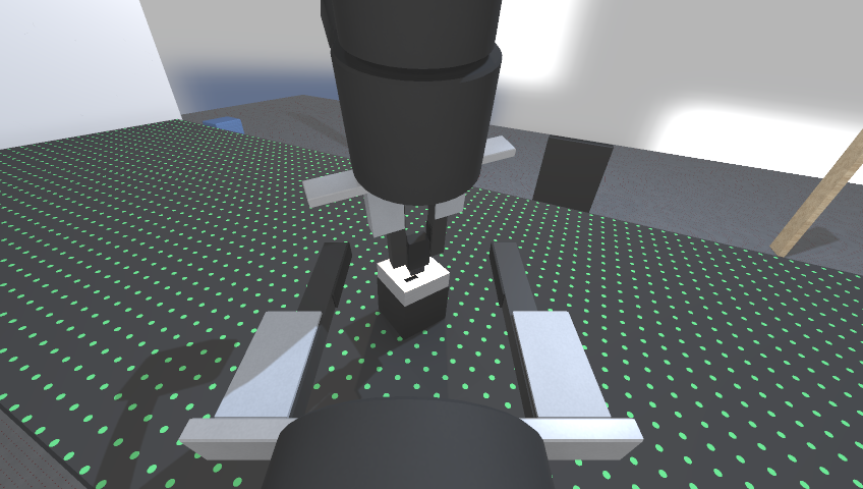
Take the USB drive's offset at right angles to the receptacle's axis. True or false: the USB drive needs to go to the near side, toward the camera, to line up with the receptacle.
False
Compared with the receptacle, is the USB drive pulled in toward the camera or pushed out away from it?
Pulled in
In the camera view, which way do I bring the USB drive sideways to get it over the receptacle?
To the left
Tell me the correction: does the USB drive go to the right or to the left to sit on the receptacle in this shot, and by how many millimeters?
To the left, 4 millimeters
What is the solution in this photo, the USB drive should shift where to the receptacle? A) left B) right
A
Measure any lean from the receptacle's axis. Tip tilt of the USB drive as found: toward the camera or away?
As found, the tip is tilted 16° away from the camera.
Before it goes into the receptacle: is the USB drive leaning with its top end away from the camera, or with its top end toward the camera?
toward
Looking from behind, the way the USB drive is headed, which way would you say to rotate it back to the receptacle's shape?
Counterclockwise.
